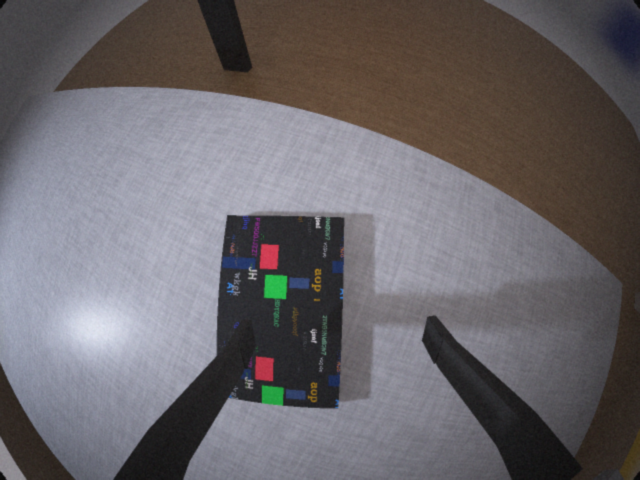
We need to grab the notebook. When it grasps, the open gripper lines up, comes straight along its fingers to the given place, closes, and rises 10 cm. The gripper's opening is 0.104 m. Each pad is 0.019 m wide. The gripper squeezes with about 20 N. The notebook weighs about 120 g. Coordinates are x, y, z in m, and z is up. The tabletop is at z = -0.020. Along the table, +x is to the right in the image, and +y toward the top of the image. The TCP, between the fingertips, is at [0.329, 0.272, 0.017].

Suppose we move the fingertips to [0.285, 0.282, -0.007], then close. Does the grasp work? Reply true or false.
true

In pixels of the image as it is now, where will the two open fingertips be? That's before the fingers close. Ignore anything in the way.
[207, 309] and [350, 313]
